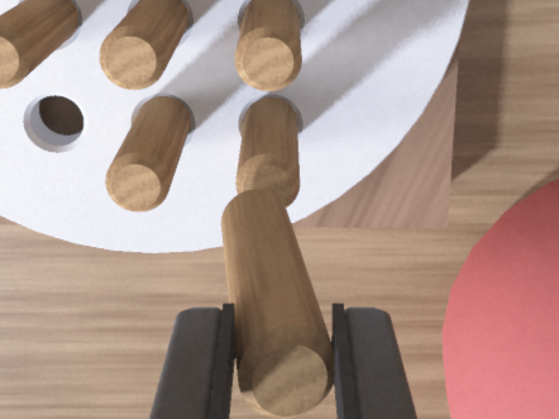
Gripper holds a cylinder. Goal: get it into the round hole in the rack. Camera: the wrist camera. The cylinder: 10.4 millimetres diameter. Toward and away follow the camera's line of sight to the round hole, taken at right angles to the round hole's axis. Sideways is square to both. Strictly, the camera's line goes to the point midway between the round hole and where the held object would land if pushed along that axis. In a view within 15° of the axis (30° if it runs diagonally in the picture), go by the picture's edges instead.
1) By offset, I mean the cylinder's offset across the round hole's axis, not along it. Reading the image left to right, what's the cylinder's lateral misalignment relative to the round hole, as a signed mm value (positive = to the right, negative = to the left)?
+38 mm
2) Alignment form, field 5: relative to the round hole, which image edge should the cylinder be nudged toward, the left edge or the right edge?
Left edge
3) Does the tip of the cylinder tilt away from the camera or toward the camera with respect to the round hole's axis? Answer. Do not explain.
Away
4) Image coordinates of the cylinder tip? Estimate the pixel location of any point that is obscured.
(253, 217)
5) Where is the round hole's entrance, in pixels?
(55, 122)
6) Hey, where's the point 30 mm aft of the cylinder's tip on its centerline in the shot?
(281, 340)
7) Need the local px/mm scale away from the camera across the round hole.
4.8
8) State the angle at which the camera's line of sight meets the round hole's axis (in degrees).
30°
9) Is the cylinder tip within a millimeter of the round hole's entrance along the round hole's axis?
No
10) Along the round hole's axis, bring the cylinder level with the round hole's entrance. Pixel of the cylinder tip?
(259, 141)
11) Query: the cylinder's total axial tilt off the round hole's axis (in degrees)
10°
